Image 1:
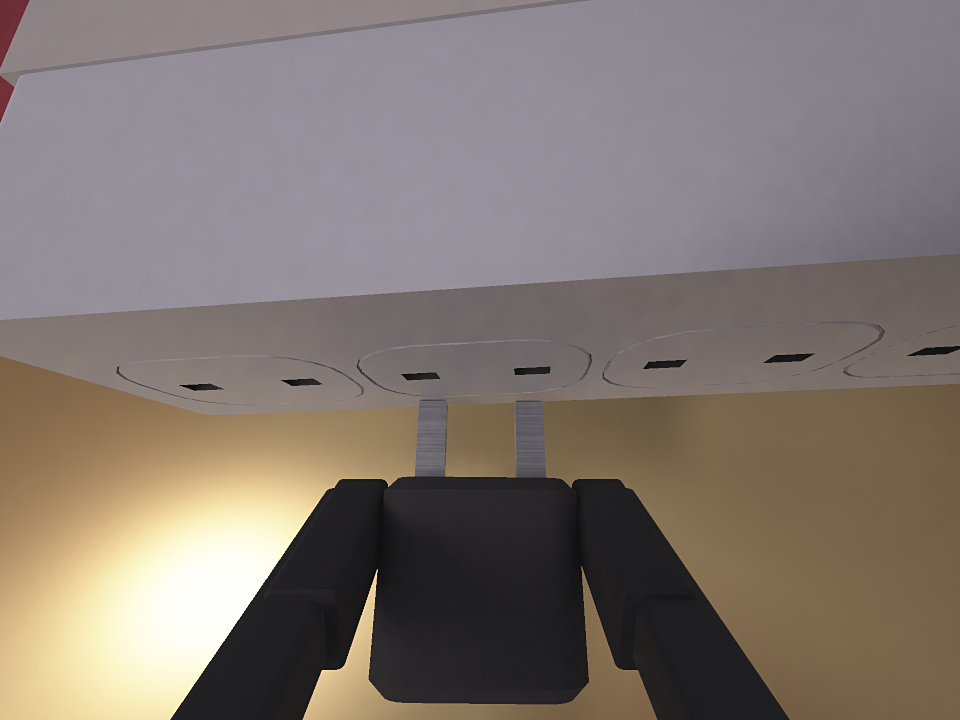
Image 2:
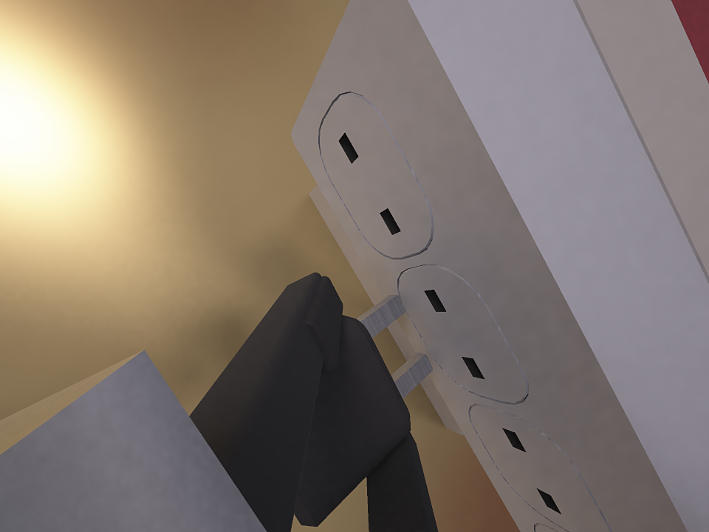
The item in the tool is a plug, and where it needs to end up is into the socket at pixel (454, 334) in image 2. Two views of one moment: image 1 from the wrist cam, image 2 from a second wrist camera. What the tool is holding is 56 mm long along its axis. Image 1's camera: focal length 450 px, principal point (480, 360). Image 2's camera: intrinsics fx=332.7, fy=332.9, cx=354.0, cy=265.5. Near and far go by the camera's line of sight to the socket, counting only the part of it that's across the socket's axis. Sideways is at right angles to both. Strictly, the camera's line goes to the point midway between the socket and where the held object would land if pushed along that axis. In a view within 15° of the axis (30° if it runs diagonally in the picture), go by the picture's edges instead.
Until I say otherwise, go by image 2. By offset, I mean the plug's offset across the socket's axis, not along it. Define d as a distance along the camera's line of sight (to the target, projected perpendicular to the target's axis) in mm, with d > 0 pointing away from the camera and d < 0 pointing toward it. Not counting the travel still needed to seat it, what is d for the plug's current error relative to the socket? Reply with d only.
15.9

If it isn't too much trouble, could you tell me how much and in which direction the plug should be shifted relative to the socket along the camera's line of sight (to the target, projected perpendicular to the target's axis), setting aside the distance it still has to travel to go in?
15.9 mm toward the camera

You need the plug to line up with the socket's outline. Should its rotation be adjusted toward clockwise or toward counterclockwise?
It should be adjusted toward counterclockwise.

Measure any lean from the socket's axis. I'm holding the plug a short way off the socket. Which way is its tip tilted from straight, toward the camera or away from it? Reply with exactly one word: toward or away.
away

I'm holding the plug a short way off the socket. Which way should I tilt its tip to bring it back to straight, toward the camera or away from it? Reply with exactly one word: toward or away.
toward

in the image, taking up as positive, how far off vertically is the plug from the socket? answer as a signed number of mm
+8.3 mm

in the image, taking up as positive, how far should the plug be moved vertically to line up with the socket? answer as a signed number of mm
-8.3 mm

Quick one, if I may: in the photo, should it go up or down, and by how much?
Down, 8.3 mm
